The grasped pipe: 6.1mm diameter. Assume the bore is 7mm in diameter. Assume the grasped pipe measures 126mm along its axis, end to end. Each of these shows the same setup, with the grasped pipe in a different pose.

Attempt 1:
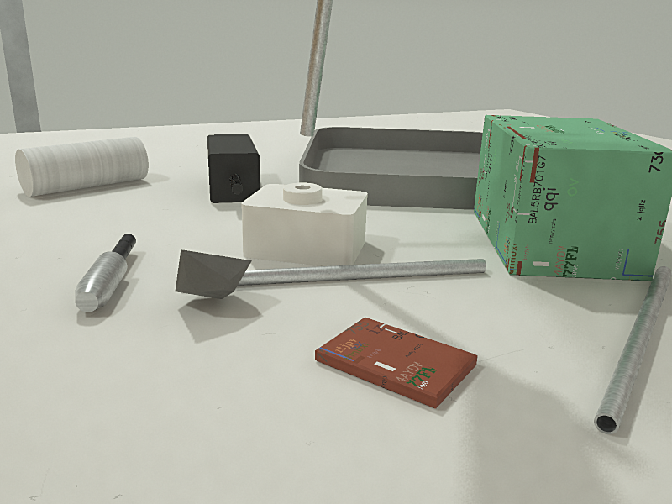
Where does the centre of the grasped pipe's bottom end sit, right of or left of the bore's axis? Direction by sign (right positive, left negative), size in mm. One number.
+1.5
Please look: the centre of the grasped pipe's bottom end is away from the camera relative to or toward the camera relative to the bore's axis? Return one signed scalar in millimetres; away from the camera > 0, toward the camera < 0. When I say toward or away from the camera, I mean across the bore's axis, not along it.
-0.6

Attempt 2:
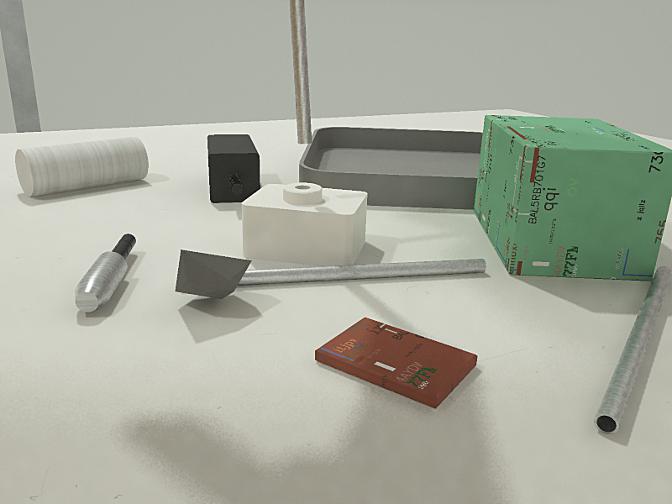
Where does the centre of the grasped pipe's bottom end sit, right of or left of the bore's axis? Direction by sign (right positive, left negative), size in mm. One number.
+0.8
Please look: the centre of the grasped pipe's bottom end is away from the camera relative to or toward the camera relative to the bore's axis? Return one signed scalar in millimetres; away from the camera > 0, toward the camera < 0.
+1.3

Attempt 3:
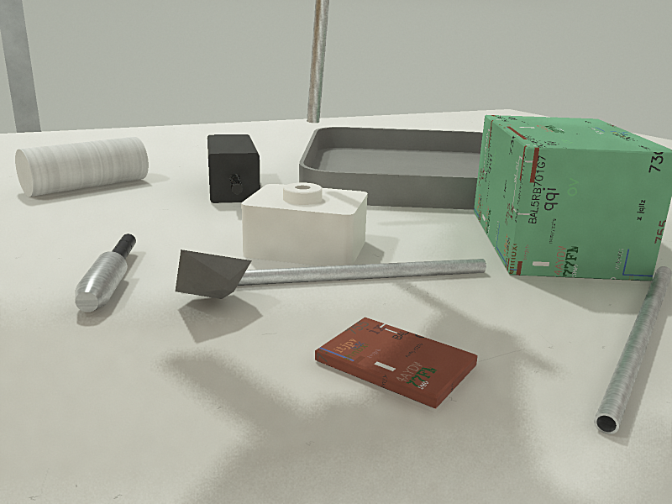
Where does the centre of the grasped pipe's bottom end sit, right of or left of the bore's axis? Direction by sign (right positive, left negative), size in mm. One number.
+4.3
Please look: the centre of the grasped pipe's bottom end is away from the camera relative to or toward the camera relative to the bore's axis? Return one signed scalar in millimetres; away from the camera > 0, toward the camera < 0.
+29.2

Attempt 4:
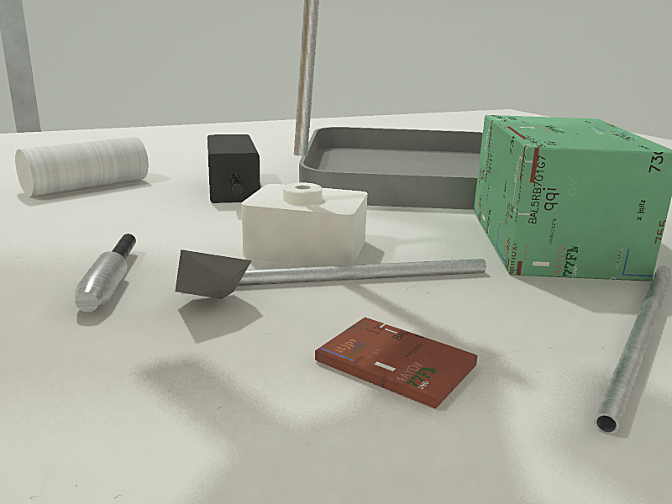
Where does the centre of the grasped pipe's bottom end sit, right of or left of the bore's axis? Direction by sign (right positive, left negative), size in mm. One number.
-1.1
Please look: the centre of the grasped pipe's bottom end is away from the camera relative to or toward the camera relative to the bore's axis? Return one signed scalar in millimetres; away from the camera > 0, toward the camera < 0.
-0.6

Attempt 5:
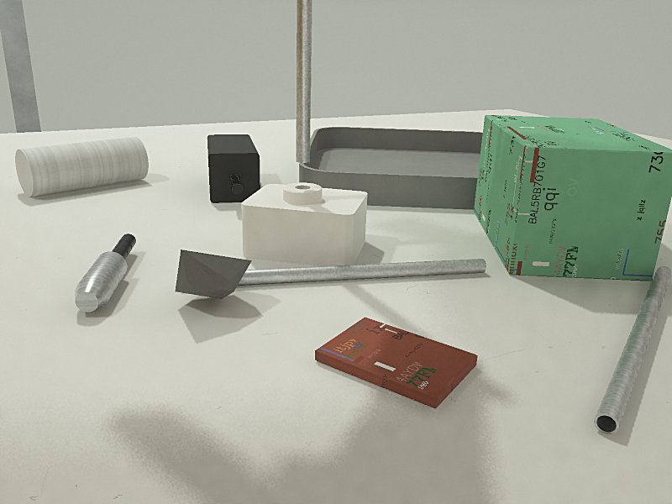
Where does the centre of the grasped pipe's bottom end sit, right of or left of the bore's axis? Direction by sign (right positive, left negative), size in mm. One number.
0.0
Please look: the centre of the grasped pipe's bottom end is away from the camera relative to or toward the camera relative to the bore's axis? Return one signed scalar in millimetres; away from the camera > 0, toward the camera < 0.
0.0

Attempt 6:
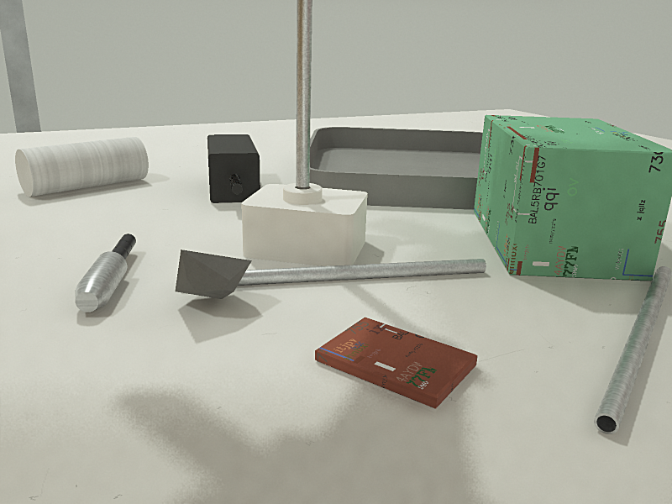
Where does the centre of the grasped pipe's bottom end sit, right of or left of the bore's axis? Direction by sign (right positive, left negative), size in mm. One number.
-0.1
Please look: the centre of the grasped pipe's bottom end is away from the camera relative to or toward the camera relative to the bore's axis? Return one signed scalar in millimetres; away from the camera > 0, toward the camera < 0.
-0.1

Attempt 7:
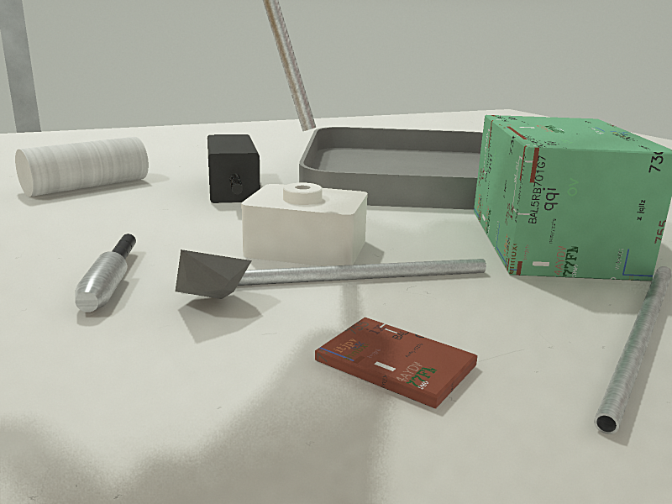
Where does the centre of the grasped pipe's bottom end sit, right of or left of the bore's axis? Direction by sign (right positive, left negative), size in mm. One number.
+2.6
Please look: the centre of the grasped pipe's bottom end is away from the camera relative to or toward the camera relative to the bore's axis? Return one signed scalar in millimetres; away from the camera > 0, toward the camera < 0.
-2.0
